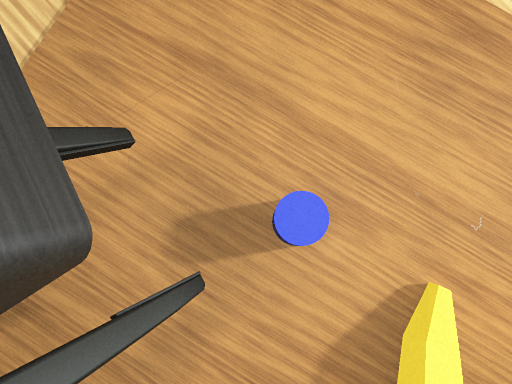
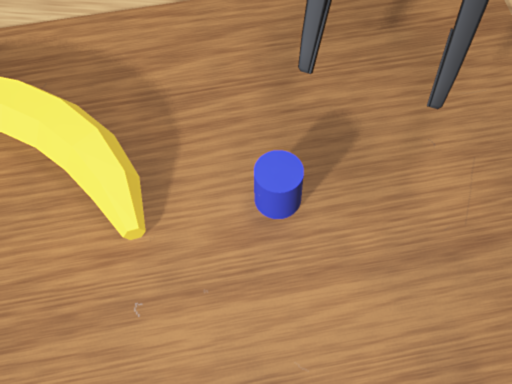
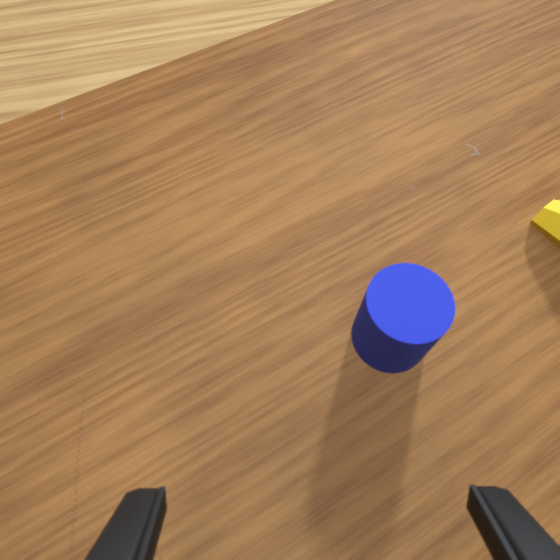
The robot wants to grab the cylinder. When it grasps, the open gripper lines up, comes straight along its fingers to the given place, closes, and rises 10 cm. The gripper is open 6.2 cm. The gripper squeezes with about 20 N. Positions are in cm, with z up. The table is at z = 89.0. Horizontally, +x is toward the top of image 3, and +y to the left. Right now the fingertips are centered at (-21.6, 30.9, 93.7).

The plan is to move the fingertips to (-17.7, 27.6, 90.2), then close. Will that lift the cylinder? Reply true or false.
false

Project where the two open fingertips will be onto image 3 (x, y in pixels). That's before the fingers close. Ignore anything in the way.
(308, 364) and (507, 364)
